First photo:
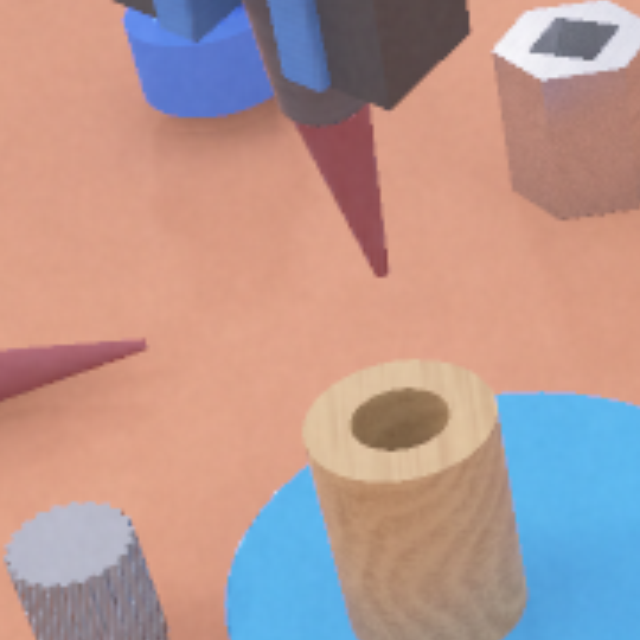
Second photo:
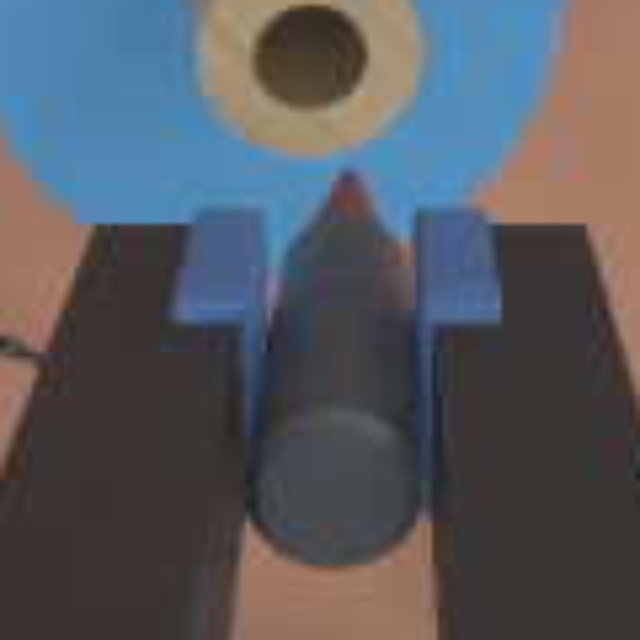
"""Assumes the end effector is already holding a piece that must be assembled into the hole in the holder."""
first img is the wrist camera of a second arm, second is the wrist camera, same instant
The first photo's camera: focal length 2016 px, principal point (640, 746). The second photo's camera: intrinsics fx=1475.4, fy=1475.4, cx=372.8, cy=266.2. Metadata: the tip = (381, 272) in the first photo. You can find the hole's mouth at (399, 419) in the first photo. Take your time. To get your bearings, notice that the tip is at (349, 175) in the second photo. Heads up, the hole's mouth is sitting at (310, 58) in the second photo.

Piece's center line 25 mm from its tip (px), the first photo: (337, 131)
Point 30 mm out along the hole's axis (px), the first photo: (359, 226)
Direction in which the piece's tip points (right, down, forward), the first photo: [0.10, 0.46, 0.88]
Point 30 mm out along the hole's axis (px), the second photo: (337, 186)
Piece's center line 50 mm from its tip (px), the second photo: (340, 359)
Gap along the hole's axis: 19.7 mm
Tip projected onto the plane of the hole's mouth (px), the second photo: (331, 93)
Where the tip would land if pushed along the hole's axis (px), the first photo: (406, 394)

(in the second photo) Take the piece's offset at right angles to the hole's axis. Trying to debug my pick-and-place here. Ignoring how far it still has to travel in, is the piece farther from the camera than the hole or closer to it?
Farther

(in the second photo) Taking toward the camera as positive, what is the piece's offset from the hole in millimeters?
-5.1 mm

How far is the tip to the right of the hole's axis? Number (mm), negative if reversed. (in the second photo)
1.5

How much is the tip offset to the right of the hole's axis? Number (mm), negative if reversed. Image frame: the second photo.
1.5

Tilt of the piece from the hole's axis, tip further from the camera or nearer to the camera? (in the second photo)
Further

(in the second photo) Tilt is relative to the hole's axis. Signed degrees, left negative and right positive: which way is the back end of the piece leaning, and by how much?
-5°

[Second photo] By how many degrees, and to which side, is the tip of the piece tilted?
5° to the right
